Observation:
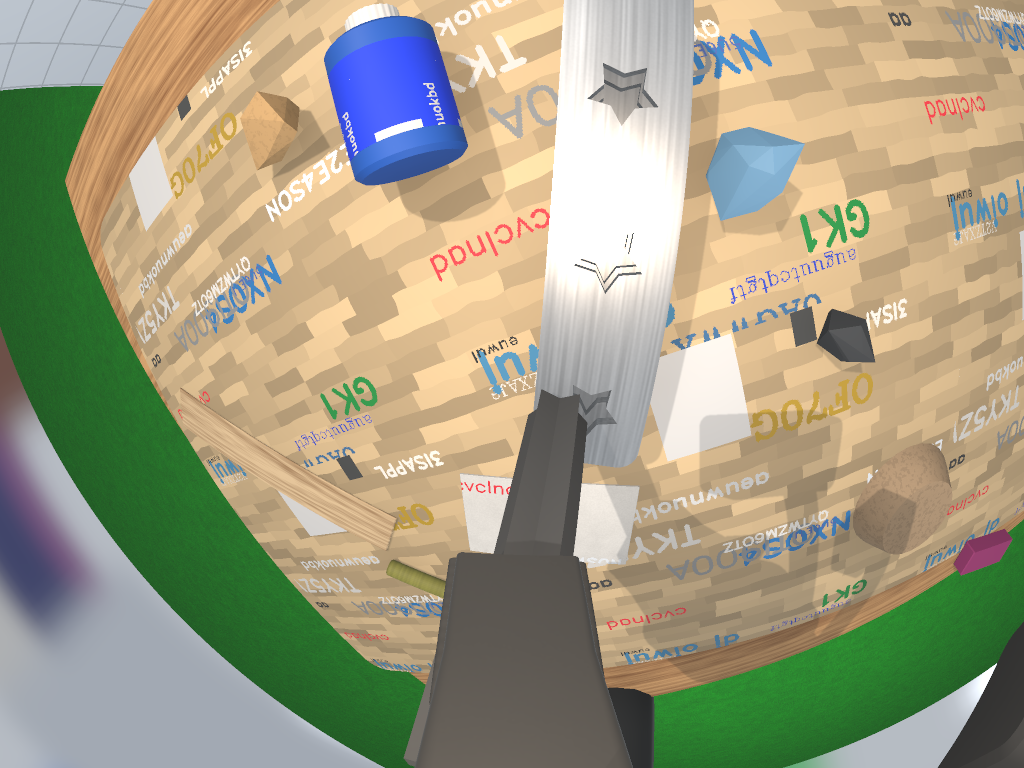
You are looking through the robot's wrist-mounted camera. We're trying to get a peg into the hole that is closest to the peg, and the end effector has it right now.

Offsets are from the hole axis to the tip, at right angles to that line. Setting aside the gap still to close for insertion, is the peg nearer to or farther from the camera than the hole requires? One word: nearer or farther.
nearer

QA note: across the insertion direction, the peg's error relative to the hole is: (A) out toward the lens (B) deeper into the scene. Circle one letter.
A

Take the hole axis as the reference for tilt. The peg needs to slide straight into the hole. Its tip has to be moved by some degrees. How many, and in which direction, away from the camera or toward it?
14.1 degrees, away from the camera.

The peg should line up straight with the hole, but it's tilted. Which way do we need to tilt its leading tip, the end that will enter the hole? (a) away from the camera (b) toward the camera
a

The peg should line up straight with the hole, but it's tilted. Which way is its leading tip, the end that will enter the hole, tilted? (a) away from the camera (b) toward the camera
b

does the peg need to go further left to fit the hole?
no

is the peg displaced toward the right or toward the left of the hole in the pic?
toward the left
